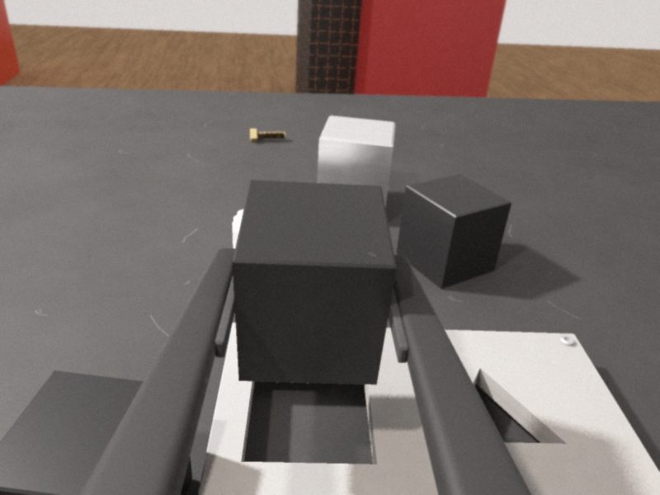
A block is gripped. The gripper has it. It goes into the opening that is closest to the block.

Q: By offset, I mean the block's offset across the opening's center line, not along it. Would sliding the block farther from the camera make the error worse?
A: No
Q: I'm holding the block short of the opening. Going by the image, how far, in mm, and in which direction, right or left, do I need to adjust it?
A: 1.6 mm, right
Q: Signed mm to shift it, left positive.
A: -1.6 mm
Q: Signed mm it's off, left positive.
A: 1.6 mm
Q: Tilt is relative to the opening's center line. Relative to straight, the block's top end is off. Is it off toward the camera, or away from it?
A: toward
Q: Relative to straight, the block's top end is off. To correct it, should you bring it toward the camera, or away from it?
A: away
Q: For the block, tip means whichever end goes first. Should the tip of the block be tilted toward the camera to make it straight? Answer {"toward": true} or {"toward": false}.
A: {"toward": true}
